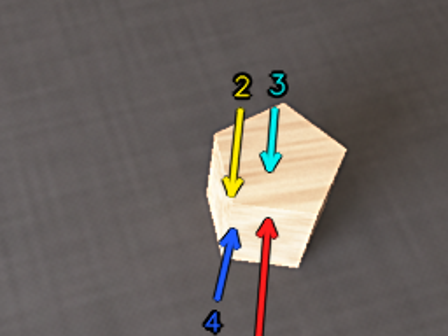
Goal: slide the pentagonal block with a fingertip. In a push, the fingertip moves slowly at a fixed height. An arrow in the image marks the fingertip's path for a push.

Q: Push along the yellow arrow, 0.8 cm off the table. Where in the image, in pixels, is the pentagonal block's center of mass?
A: [270, 190]

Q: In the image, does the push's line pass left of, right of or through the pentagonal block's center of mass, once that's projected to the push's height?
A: Left of it

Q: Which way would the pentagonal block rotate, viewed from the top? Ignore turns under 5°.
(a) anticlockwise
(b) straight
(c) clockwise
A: a
